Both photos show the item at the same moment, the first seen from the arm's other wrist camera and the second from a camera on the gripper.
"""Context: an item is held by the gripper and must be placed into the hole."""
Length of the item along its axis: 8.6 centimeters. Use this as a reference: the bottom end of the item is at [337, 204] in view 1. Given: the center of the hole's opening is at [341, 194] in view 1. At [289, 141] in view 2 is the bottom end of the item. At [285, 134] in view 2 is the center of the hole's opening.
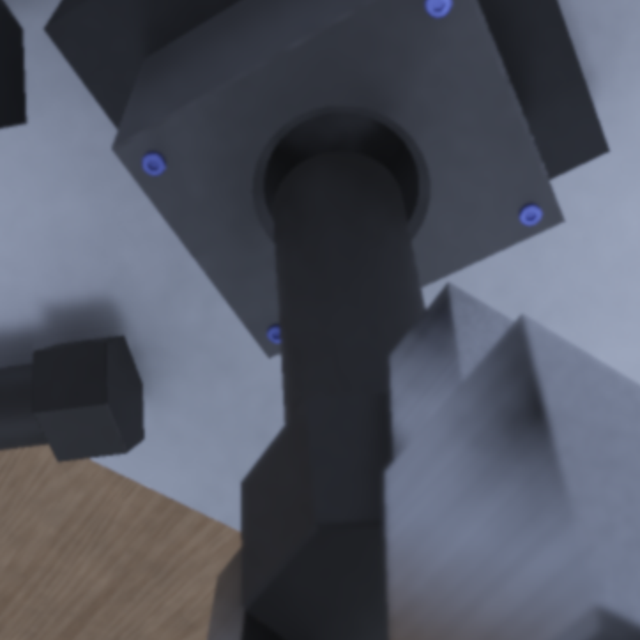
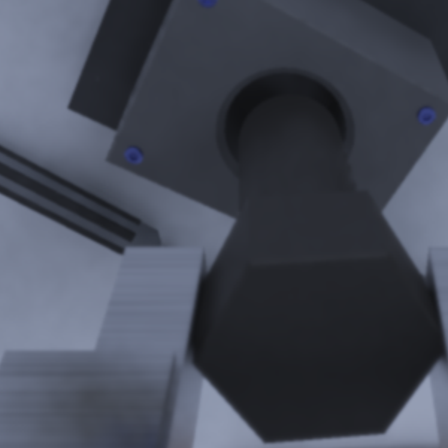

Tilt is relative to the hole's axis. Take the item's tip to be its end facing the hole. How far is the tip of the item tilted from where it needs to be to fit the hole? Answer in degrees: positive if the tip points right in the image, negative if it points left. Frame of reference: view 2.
-2.9°
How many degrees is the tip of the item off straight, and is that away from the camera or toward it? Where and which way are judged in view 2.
6.1°, away from the camera
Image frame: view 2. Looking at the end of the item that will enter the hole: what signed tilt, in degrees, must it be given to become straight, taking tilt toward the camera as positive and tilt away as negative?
6.1°
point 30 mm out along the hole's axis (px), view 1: [345, 281]
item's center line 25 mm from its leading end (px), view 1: [348, 290]
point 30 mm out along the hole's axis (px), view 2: [285, 199]
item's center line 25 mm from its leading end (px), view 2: [296, 183]
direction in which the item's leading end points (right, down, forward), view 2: [-0.08, -0.52, 0.85]
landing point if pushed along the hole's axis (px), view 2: [289, 136]
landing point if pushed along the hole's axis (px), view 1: [337, 197]
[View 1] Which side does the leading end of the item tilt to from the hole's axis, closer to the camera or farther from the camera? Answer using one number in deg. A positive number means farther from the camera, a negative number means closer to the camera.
-5.9
